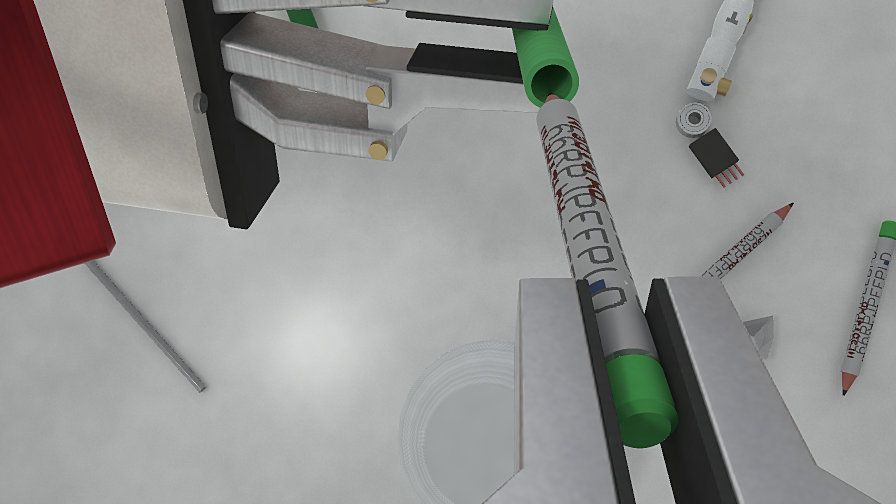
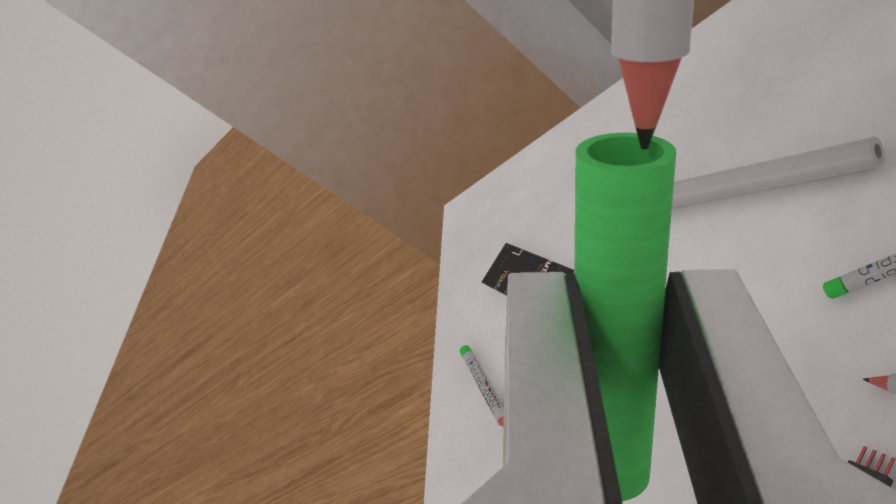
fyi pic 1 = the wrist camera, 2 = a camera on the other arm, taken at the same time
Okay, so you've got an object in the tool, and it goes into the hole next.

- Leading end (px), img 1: [550, 94]
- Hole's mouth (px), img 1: [551, 84]
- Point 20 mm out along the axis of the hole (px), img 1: [565, 130]
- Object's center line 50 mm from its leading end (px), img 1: [590, 239]
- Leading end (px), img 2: [644, 148]
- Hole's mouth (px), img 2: [625, 150]
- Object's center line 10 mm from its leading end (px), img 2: [649, 56]
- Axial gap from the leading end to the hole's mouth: 0 mm
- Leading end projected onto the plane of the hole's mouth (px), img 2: [644, 149]
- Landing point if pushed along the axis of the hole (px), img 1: [550, 94]

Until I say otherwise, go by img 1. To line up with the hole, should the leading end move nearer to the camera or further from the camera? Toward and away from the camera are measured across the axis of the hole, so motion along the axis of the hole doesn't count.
Nearer

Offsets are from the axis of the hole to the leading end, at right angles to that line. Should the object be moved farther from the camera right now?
No
